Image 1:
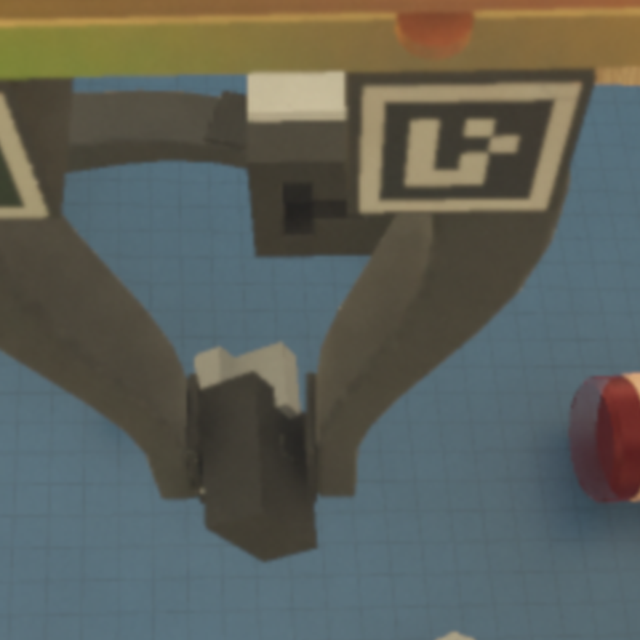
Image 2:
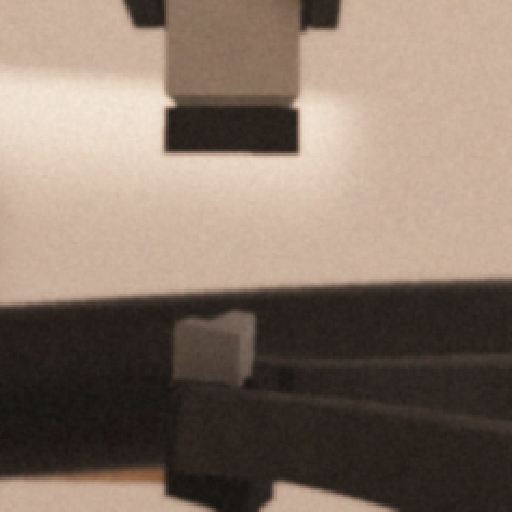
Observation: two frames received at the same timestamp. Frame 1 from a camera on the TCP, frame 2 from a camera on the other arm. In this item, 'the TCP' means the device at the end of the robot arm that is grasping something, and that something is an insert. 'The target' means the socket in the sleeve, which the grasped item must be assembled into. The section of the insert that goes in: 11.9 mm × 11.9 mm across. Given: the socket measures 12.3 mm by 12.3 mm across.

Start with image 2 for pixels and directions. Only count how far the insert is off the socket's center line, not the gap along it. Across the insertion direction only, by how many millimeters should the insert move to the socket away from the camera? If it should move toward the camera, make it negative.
+10.4 mm
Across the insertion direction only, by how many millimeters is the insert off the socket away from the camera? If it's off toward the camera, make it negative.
-10.4 mm
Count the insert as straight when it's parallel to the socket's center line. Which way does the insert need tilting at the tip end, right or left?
Left
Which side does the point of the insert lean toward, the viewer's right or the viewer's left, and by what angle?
The viewer's right, 1.6°
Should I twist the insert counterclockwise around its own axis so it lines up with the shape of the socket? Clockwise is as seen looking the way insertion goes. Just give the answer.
no
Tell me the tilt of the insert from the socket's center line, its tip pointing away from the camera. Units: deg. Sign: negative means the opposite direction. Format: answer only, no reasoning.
-4.0
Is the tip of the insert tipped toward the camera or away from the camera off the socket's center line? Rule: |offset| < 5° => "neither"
neither
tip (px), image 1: (252, 359)
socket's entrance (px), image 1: (324, 211)
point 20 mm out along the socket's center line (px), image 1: (325, 320)
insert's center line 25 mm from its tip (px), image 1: (262, 520)
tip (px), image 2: (226, 320)
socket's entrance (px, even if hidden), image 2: (235, 152)
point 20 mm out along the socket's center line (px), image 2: (233, 270)
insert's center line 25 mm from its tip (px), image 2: (219, 480)
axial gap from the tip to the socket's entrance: 26.2 mm
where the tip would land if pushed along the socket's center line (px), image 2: (228, 154)
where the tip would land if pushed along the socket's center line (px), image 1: (255, 214)
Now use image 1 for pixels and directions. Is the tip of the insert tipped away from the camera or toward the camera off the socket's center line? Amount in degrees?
toward, 1.7°
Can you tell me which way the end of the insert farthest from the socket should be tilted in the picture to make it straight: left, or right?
Left
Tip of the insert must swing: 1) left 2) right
2
